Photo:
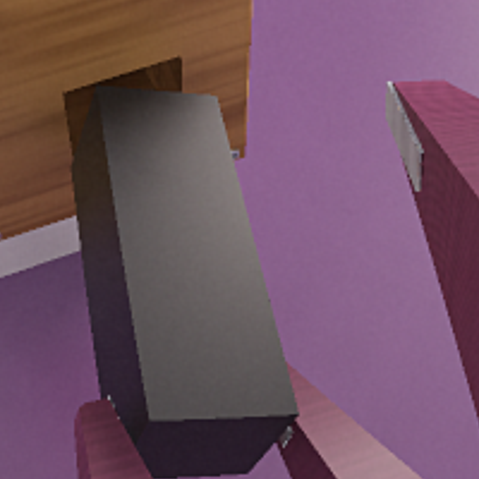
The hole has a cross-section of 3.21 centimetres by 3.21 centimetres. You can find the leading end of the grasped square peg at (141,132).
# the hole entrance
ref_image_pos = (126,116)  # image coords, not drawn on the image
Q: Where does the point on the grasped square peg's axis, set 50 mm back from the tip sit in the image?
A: (172,297)

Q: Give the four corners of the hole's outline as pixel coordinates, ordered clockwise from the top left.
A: (62,92), (181,55), (183,137), (75,173)

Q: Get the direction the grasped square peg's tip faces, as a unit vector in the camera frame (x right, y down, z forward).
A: [-0.18, -0.69, 0.70]

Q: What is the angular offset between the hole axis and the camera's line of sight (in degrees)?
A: 50°

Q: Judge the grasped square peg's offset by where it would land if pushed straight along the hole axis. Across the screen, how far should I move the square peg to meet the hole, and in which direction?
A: 2 mm to the left

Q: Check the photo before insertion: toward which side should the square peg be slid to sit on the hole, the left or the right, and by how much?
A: The left, 2 mm

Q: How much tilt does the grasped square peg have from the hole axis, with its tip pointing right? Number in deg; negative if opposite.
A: 13

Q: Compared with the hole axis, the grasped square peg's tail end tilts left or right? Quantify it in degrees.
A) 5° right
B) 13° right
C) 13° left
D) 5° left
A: C

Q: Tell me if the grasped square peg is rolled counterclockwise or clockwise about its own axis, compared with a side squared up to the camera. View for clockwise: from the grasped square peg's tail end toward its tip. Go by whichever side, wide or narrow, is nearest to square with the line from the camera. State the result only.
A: clockwise

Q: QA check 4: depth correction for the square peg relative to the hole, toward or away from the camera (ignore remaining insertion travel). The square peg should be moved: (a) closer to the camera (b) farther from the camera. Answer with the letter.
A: b

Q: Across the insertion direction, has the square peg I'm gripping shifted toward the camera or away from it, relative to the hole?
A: It has shifted toward the camera.

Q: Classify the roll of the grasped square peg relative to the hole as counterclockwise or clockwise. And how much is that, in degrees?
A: clockwise, 17°

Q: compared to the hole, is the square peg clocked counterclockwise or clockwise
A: clockwise
